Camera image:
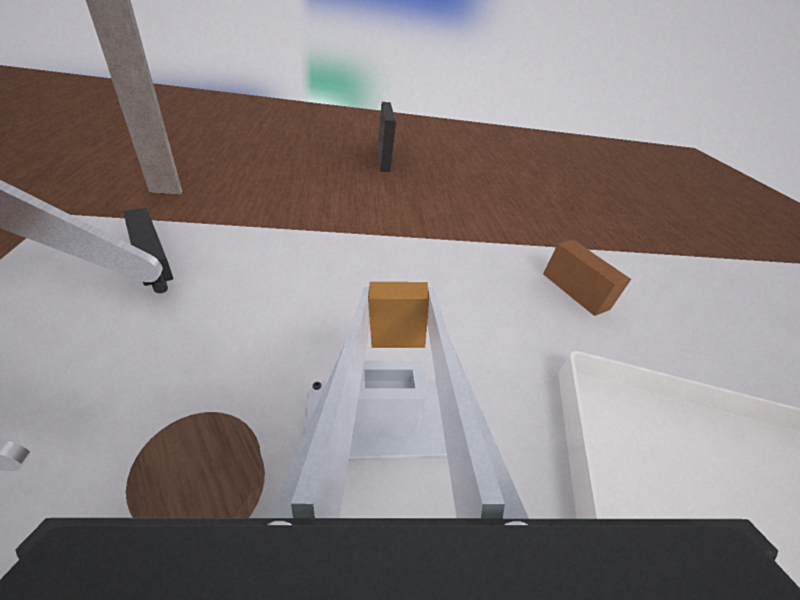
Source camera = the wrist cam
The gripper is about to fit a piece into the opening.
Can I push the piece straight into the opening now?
No. Swing the piece's tail end 7.1 degrees right, pivoting on its bottom. Roll it 5.4 degrees counterclockwise, as seen from its tail end. Shift the piece 1 mm left and 2 mm closer to the camera. Then slide it straight in.

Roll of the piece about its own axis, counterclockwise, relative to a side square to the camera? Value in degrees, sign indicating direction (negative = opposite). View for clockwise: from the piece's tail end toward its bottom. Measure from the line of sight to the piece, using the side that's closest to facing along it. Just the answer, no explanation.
0.0

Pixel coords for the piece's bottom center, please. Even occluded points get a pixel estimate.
(398, 339)

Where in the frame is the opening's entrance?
(389, 378)

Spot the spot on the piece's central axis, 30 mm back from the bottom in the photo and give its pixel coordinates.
(398, 294)

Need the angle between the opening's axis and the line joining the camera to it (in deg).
37.3 degrees

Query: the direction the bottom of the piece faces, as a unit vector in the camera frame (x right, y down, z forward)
[0.00, 0.74, 0.67]

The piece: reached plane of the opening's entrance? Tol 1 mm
No

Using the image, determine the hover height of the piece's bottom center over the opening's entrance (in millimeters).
30 mm

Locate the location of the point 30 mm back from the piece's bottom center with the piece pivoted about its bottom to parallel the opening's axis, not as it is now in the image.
(407, 294)

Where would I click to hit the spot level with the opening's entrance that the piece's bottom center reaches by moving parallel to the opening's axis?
(391, 376)
